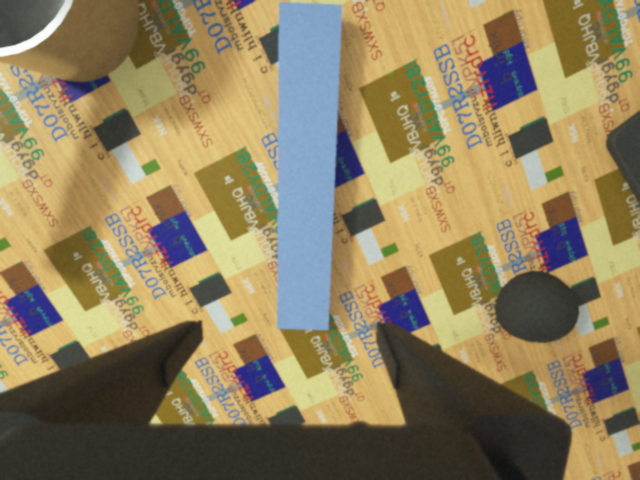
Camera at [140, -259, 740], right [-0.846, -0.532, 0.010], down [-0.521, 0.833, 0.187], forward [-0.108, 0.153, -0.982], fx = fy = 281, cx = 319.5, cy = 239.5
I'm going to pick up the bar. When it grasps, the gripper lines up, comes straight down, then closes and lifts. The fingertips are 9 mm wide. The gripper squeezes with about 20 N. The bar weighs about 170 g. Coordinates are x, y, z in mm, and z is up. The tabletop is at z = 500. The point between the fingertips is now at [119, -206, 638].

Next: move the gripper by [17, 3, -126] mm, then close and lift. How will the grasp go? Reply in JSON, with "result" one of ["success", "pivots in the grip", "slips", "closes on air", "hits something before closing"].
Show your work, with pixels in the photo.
Open fingertips: [244, 246] and [326, 247]
Their height above the table: 12 mm
Way in: a finger hits the bar at [326, 253].
Answer: {"result": "hits something before closing"}
